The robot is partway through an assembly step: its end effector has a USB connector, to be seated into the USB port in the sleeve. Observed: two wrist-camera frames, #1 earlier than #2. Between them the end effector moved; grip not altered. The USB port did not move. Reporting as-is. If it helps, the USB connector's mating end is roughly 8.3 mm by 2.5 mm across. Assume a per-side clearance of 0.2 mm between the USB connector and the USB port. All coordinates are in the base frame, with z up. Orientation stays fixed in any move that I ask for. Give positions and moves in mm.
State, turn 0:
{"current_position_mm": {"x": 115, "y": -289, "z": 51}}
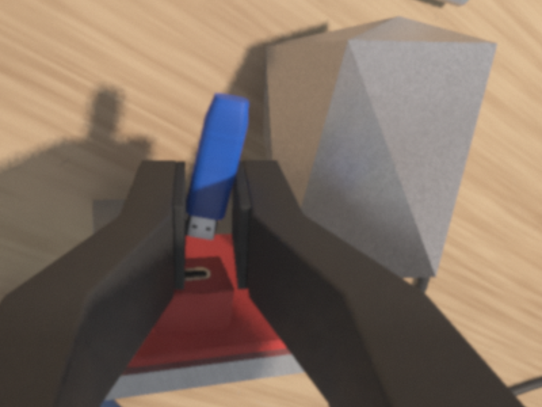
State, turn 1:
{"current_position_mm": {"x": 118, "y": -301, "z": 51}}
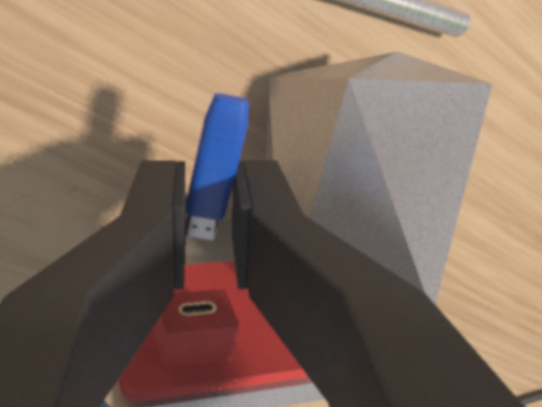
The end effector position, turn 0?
{"x": 115, "y": -289, "z": 51}
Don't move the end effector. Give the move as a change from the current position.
{"x": 0, "y": 0, "z": 0}
